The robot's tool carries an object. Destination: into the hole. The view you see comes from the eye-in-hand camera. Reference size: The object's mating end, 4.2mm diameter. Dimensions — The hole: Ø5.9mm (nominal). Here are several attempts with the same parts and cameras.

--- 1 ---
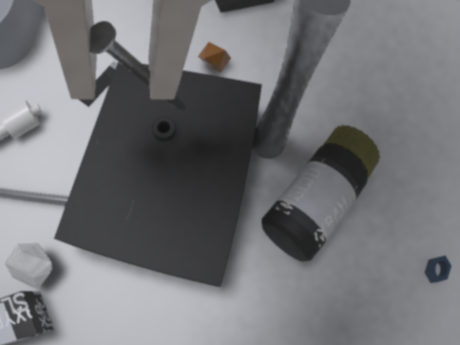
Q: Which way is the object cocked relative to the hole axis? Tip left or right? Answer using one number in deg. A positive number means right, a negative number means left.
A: 19.2
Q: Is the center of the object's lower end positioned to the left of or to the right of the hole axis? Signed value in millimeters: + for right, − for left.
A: 10.1
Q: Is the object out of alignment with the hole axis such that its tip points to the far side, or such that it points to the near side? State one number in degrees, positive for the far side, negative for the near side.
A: 5.8
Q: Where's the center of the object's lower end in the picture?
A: (185, 109)
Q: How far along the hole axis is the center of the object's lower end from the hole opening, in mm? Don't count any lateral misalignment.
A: 15.4 mm

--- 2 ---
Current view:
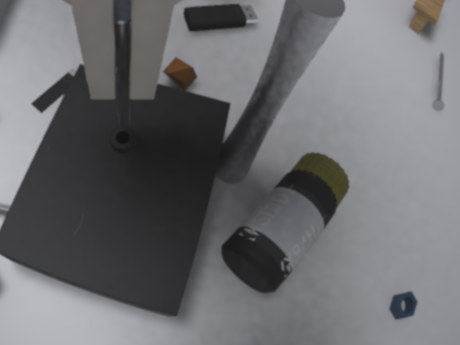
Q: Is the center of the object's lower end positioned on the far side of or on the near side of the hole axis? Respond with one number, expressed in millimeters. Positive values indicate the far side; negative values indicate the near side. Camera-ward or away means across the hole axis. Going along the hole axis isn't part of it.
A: 1.6
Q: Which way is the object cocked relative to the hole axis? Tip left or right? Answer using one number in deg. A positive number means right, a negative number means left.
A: 0.0
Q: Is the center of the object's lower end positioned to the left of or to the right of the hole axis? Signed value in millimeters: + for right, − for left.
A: 0.8
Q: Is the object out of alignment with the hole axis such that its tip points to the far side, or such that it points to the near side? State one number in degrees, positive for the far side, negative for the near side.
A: -0.6
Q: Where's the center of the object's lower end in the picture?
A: (124, 130)
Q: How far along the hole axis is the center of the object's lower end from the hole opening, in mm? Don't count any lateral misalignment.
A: 2.6 mm

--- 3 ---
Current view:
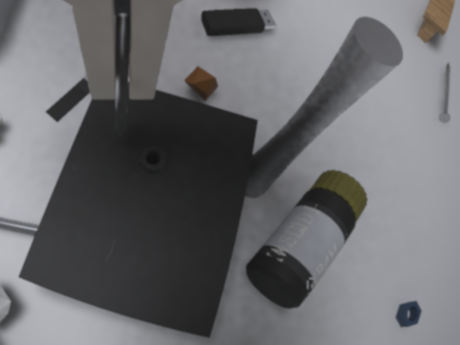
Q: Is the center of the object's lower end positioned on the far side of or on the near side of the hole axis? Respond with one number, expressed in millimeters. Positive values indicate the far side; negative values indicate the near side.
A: 6.3
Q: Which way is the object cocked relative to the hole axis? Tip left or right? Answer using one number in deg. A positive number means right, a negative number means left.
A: 2.1
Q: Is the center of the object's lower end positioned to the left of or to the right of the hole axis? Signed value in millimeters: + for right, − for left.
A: -13.8
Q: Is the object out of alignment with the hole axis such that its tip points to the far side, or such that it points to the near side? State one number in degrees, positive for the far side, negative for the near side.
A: -8.5
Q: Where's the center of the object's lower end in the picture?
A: (120, 137)
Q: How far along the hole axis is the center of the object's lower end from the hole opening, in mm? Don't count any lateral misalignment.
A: 0.8 mm
